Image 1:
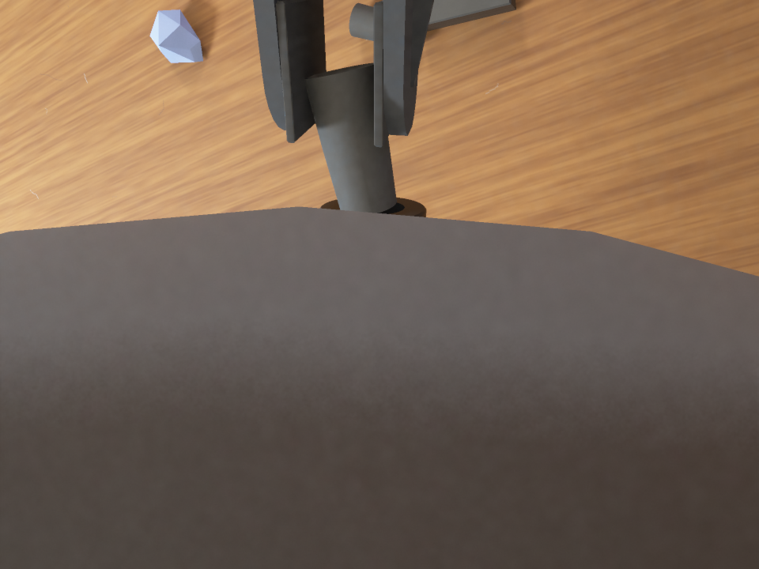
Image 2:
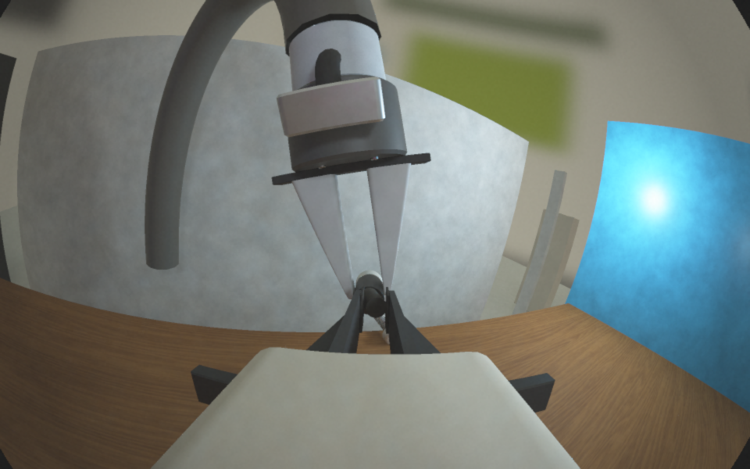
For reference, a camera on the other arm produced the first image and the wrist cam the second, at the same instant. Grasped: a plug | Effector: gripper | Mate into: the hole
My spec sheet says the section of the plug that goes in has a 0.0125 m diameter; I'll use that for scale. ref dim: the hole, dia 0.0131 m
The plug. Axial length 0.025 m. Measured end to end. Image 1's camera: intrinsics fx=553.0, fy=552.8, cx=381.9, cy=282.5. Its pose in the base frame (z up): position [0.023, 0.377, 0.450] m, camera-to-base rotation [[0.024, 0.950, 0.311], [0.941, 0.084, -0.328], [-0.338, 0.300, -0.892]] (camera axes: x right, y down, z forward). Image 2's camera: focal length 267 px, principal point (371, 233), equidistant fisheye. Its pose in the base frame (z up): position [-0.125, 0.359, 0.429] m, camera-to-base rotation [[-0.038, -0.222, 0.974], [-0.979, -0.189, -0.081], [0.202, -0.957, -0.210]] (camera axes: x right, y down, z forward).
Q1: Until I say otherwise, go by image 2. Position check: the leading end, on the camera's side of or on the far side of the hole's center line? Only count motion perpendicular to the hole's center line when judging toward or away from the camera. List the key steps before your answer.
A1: Image 2: leading end at (369, 295), hole at (369, 301)
Image 1: leading end at (368, 206), hole at (372, 207)
Let g be the gap along the axis, d the offset away from image 2's camera, and s the offset to the right in image 2
s ≈ -0.1 mm
In image 2 it looks -4.0 mm out along the axis: 0.41 g + 0.91 d = -4.0
In image 1 it looks 0.1 mm out along the axis: 0.97 g + 0.23 d + 0.04 s = 0.1
Solving: g = 1.3 mm, d = -5.0 mm
So: Camera's side
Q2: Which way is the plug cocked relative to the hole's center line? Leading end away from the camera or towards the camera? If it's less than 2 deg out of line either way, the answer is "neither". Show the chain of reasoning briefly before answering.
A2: Leading end at (369, 295)
20 mm back along its center line: (374, 304)
If it were straight, that would be at (368, 307)
The difference has a component of 2.7 px towards the camera
At about 1.44 px/mm, that's 2.7 / 1.44 = 1.9 mm
Its rear end leans asin(1.9 / 20) = 5° that way, so its leading end points away from the camera
So: Away
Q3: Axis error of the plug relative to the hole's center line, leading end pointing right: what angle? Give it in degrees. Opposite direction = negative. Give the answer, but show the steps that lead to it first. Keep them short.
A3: Leading end at (369, 295)
20 mm back along its center line: (374, 304)
If it were straight, that would be at (368, 307)
The difference has a component of 5.8 px right
At about 1.61 px/mm, that's 5.8 / 1.61 = 3.6 mm
Its rear end leans asin(3.6 / 20) = 10° that way, so its leading end points left
So: -10
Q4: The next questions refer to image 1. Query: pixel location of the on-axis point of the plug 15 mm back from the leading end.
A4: (352, 129)
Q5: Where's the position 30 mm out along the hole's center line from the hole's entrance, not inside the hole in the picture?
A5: (371, 48)
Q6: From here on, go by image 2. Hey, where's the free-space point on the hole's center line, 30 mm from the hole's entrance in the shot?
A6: (368, 321)
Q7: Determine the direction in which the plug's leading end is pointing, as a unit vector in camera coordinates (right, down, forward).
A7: [-0.19, -0.08, 0.98]
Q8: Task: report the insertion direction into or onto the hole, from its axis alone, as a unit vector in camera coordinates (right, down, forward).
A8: [-0.01, -0.17, 0.99]
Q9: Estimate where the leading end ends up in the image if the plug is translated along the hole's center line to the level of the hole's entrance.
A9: (369, 294)
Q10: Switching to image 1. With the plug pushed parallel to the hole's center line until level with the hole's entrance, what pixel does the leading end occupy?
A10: (368, 213)
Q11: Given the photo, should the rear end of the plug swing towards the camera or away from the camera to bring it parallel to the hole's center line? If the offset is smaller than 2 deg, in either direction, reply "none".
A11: Away
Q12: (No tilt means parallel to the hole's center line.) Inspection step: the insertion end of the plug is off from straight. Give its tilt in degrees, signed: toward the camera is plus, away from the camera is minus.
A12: -4°
